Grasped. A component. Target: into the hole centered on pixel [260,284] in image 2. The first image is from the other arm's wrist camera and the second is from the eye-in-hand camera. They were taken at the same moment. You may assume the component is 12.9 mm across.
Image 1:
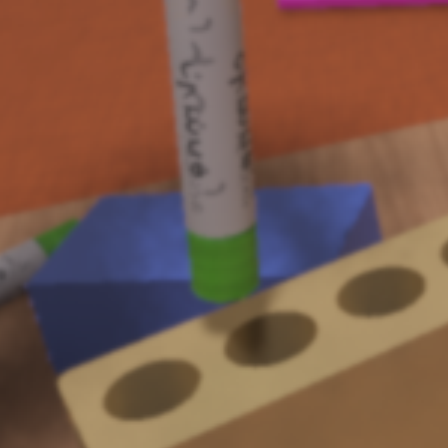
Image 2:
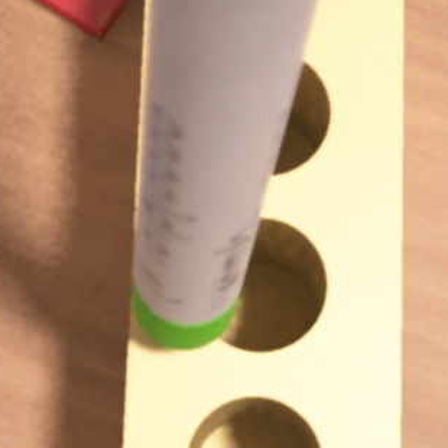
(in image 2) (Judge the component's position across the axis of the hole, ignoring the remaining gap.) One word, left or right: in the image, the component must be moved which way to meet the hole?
right
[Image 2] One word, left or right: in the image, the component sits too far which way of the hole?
left
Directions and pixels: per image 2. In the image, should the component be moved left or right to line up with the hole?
Right
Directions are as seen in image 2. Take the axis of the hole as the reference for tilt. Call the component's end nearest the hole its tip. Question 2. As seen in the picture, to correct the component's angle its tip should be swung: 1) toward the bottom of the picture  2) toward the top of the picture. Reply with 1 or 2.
2
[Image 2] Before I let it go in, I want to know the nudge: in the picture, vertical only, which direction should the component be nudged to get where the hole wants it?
Up
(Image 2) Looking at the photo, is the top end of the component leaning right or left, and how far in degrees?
Right, 4°
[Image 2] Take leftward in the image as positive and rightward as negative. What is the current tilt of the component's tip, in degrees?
4°
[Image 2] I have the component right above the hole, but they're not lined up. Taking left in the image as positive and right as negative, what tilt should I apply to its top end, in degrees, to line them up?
4°
